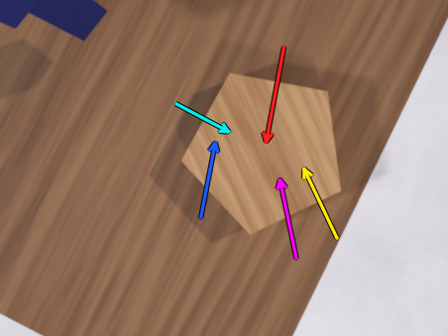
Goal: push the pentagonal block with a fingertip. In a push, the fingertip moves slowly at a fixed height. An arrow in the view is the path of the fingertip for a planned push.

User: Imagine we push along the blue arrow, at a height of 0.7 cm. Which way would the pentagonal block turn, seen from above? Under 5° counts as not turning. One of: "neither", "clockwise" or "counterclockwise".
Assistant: clockwise
